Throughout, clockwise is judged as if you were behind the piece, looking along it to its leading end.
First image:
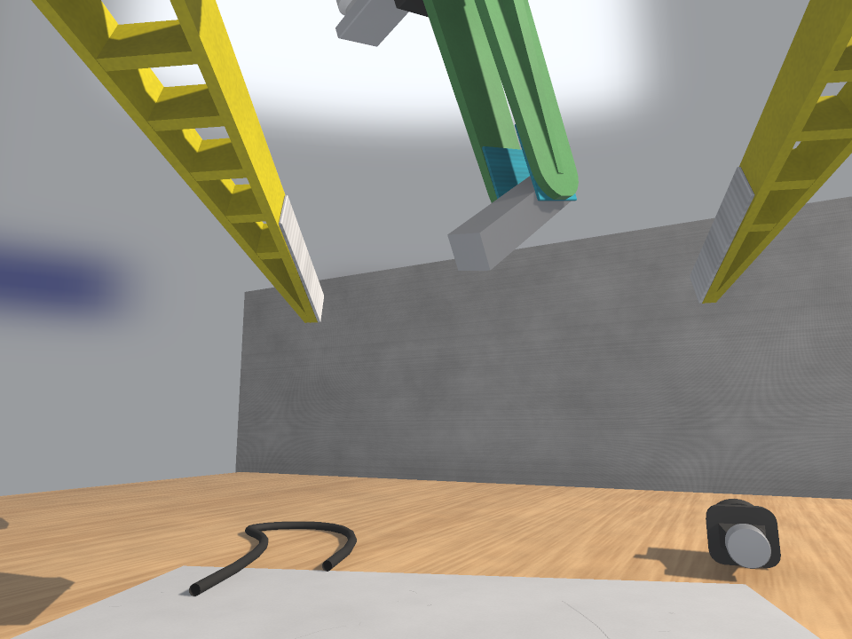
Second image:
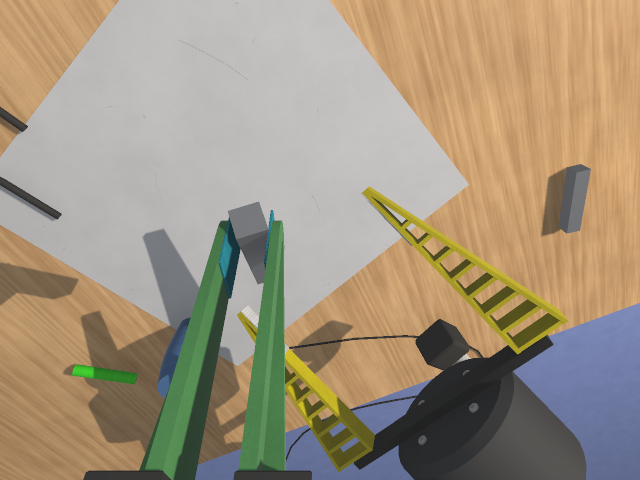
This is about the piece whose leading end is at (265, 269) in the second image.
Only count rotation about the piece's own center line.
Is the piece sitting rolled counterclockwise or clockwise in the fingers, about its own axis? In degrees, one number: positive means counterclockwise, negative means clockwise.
19.7
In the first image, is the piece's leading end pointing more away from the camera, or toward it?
Toward
